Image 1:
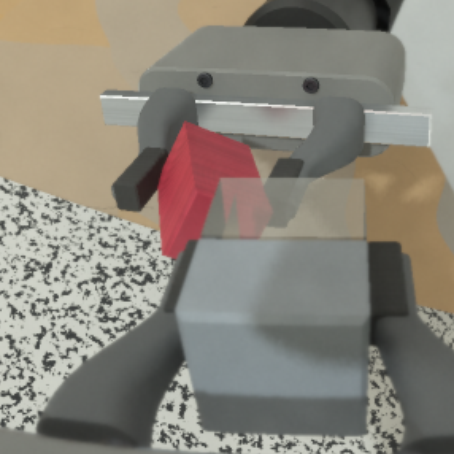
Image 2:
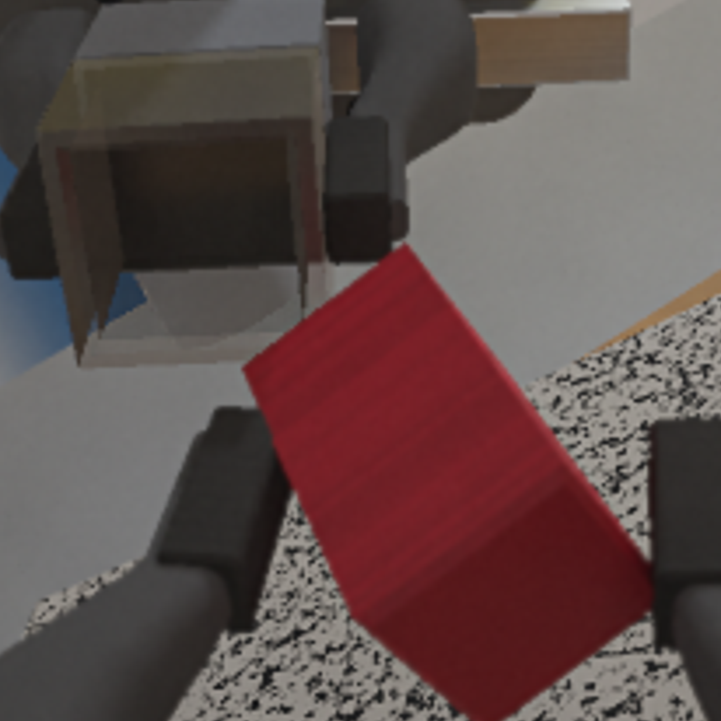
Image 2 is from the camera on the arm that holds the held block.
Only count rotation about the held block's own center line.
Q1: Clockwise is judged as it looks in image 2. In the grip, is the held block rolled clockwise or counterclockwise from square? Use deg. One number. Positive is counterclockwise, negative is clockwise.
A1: +30
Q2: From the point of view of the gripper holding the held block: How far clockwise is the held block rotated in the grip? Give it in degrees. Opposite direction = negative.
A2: -30
